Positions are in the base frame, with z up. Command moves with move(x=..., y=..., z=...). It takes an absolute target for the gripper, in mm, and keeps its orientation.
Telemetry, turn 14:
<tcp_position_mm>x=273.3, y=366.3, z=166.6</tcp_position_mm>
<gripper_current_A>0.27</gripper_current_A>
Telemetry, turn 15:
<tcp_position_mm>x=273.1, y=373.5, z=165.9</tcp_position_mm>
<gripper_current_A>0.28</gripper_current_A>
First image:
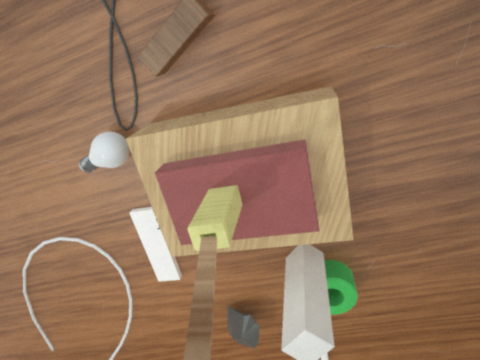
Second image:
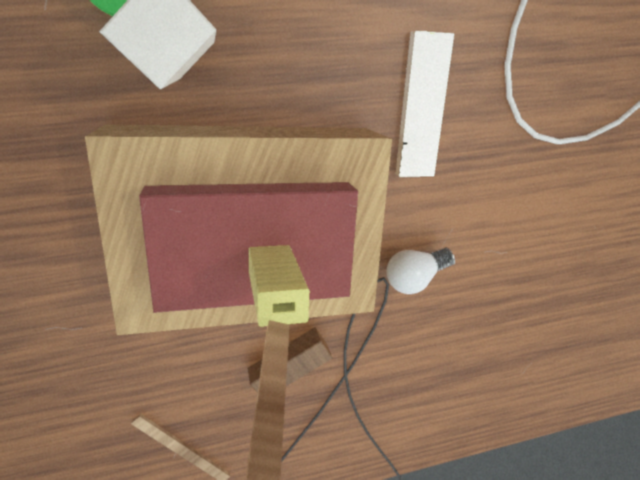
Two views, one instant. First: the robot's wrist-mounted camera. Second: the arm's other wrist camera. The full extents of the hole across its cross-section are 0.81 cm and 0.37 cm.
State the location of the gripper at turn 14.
x=273.3, y=366.3, z=166.6
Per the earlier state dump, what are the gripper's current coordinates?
x=273.1, y=373.5, z=165.9
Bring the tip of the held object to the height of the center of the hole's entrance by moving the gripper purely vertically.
move(x=273.1, y=373.5, z=159.7)
